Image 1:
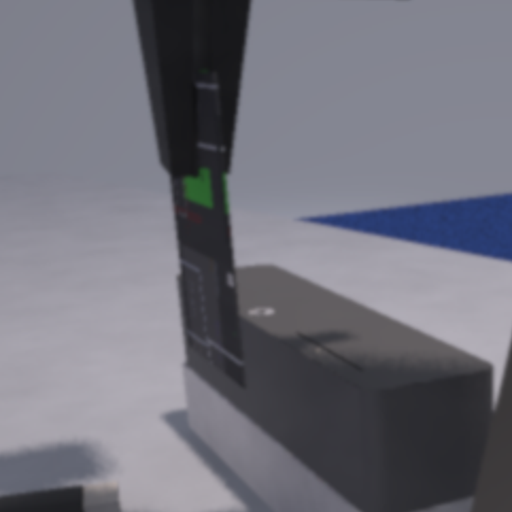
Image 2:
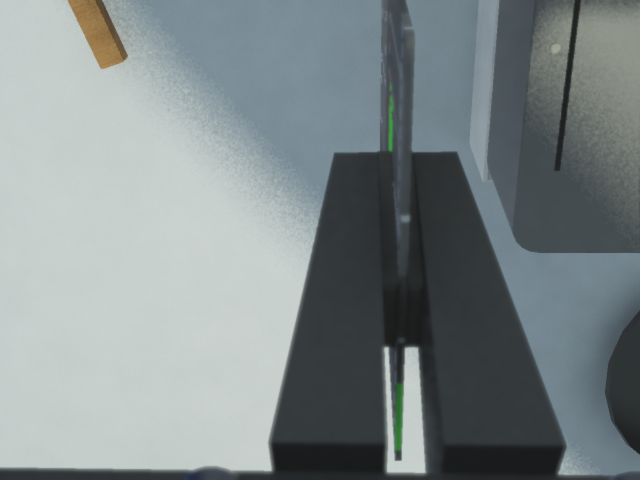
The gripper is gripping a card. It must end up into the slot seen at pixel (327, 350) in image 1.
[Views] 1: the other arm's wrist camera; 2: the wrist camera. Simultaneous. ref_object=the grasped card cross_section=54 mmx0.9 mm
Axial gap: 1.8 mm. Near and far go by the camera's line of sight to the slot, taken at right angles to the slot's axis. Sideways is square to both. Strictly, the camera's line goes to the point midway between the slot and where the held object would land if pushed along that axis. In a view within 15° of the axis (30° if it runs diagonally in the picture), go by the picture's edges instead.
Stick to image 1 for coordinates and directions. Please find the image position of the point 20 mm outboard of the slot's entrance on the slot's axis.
x=323, y=290
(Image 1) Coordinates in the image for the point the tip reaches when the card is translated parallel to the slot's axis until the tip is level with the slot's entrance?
x=216, y=371
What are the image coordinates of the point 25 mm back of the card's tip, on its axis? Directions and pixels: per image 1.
x=207, y=286
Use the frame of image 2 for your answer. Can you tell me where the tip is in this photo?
x=383, y=68
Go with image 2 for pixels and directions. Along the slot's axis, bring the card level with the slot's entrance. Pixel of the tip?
x=382, y=66
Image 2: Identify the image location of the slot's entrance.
x=572, y=47
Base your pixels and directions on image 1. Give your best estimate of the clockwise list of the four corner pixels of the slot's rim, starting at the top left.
x=296, y=333, x=299, y=332, x=362, y=369, x=359, y=369
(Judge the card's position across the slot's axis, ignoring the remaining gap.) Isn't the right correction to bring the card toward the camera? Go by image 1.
No
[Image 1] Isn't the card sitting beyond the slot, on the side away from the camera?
No
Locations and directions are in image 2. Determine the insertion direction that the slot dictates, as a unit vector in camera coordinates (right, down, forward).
[0.04, -0.46, 0.89]
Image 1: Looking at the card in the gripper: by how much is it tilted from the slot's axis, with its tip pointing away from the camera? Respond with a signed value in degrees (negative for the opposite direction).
0.0
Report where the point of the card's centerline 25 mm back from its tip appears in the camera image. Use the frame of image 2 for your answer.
x=386, y=106
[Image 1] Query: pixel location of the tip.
x=215, y=365
